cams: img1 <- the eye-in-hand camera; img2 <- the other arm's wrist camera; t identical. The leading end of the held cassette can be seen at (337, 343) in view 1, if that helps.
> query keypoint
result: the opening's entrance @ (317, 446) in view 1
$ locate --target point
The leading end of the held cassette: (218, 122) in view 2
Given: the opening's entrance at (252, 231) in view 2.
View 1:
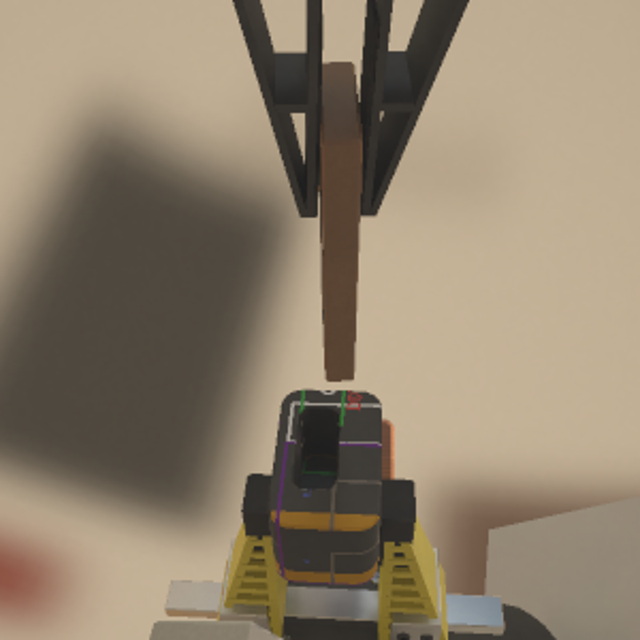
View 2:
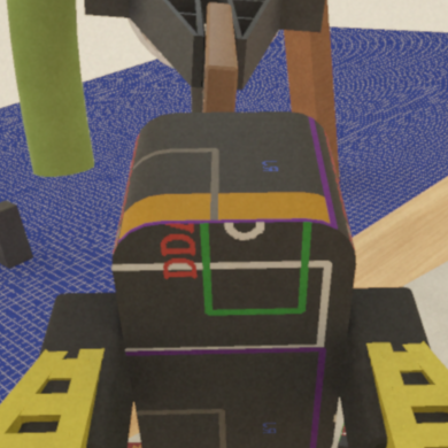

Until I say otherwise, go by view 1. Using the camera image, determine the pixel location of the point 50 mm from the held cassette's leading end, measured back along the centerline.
(338, 176)
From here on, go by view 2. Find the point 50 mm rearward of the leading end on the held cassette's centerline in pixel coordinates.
(217, 60)
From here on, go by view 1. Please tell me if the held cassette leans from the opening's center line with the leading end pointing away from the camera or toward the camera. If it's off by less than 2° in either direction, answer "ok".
Away
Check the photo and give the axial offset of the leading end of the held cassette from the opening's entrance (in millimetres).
41 mm
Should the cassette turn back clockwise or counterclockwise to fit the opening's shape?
clockwise
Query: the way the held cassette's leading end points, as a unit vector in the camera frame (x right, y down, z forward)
[0.04, 0.58, 0.82]
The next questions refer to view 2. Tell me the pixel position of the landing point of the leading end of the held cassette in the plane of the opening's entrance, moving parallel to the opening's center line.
(216, 233)
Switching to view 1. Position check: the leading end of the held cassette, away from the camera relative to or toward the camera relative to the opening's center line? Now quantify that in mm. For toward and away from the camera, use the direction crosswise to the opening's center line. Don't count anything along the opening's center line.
Toward, 1 mm
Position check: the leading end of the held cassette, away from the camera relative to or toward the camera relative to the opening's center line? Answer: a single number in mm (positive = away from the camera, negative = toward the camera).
-1
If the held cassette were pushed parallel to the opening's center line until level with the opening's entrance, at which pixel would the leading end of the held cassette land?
(338, 447)
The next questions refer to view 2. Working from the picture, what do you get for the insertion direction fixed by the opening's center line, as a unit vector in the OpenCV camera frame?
[0.03, 0.63, -0.77]
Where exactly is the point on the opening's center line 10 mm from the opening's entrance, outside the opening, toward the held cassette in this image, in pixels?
(250, 199)
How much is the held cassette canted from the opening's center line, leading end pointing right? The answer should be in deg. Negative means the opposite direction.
+1
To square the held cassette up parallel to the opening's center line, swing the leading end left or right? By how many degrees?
Left, 1°
